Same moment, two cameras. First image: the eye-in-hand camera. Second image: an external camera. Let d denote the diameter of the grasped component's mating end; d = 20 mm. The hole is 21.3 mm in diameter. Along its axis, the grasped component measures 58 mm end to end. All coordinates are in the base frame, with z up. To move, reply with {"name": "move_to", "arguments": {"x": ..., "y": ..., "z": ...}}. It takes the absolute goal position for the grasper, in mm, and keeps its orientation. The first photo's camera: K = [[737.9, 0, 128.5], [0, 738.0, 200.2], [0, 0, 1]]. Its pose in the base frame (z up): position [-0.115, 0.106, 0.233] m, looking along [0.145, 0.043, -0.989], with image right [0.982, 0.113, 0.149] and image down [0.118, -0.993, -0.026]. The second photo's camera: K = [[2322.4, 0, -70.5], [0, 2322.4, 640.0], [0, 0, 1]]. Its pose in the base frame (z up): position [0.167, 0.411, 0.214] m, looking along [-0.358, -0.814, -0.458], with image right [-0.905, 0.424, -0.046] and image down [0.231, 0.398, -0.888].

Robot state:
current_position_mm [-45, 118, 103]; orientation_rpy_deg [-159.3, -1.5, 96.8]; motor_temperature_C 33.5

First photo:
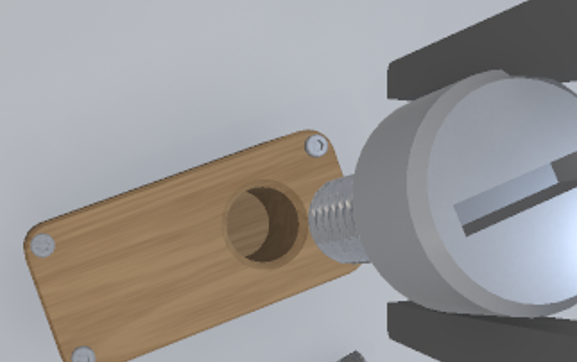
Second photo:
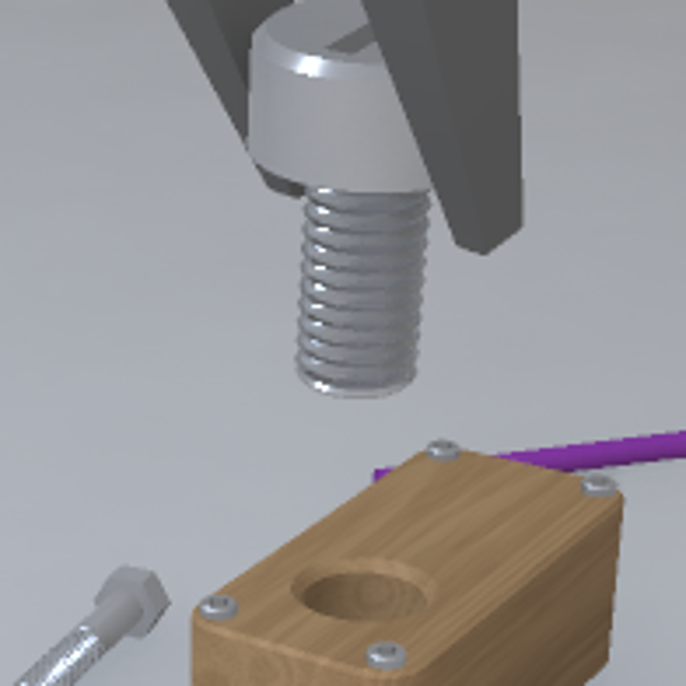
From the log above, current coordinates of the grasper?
[-45, 118, 103]
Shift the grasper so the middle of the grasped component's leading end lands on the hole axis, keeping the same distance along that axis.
{"name": "move_to", "arguments": {"x": -50, "y": 116, "z": 103}}
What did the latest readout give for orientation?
[-159.3, -1.5, 96.8]
